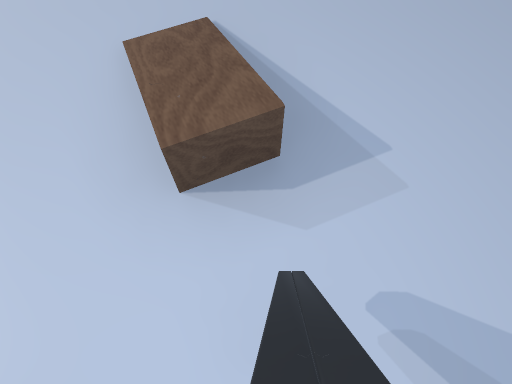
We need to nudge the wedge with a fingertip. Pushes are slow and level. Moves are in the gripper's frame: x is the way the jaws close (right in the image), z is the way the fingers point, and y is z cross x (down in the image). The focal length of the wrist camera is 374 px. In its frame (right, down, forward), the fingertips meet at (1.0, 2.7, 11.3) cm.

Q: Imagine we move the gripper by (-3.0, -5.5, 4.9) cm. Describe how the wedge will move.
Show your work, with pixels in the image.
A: The push goes from (290, 280) to (206, 91).
In the image, it goes mostly up.
The center of mass is at (201, 99). Projected to the push's height, it's at (197, 79).
The push's line passes through the center of mass.
Pushing up, through the center of mass, slides it with almost no turn.
Answer: It slides along with almost no turn.
